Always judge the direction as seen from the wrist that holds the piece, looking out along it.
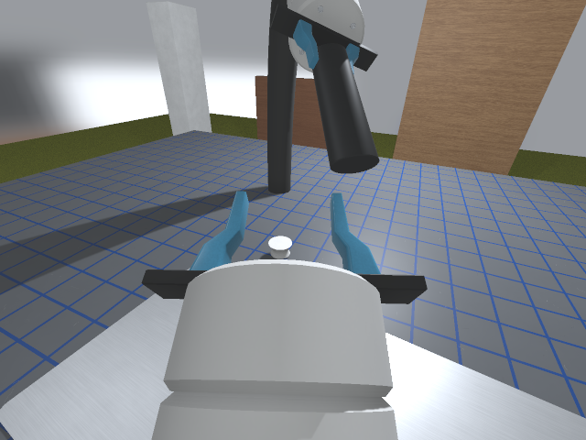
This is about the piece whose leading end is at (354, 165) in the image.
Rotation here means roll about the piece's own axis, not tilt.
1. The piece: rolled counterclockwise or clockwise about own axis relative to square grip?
Clockwise
